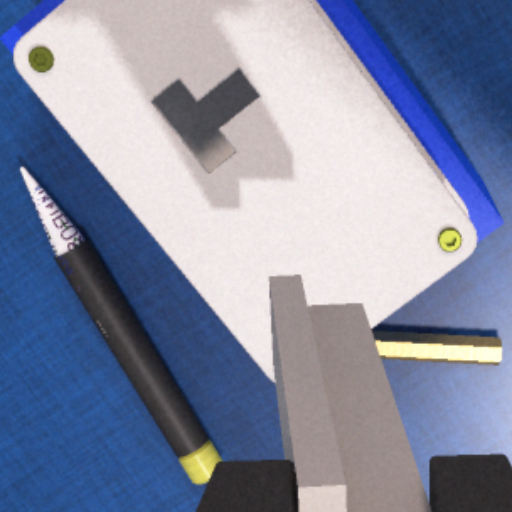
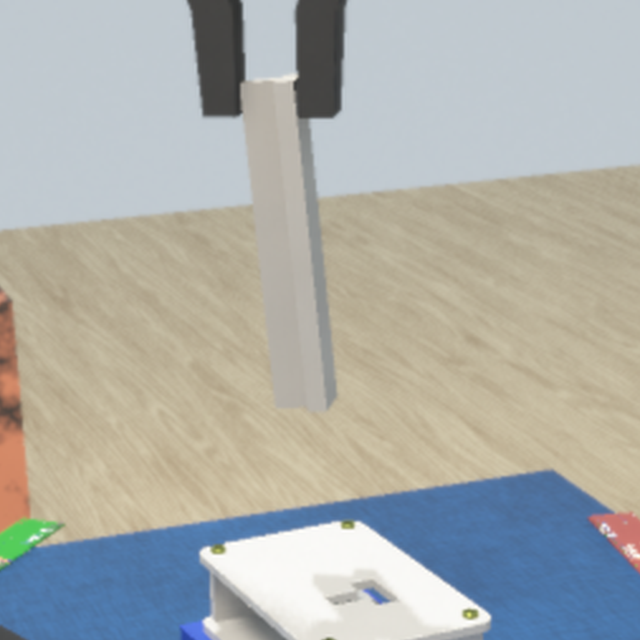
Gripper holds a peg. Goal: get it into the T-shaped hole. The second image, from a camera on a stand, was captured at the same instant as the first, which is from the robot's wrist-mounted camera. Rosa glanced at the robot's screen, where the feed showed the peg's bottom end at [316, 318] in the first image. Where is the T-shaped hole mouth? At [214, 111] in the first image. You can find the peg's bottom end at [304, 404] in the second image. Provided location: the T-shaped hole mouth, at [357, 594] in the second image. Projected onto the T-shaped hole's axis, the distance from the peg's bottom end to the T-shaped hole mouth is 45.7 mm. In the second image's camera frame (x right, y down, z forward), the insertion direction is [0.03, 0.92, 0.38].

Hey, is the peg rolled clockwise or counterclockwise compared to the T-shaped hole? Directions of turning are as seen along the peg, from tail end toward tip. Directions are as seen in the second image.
Clockwise
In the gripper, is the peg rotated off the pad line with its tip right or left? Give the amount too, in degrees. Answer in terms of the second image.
Right, 5°
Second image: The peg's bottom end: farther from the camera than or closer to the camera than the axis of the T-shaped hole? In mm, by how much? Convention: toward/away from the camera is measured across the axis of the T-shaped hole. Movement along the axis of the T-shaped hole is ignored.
Farther, 34.1 mm
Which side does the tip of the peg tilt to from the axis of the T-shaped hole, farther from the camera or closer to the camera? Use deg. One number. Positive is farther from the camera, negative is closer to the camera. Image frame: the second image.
-3
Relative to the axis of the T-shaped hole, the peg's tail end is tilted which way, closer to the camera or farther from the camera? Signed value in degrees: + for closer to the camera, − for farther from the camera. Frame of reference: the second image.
-3
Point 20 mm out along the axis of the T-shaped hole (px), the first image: [205, 124]
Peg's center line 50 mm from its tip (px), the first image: [339, 419]
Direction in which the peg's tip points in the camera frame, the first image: [-0.10, -0.40, 0.91]
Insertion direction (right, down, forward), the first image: [-0.01, -0.37, 0.93]
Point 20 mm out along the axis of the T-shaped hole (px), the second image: [356, 528]
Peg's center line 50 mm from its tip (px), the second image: [286, 233]
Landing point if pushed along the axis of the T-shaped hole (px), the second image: [308, 550]
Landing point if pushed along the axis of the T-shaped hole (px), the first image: [321, 261]
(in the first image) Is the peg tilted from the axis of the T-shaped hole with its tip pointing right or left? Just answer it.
Left
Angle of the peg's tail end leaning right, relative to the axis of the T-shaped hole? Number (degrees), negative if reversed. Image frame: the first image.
+5
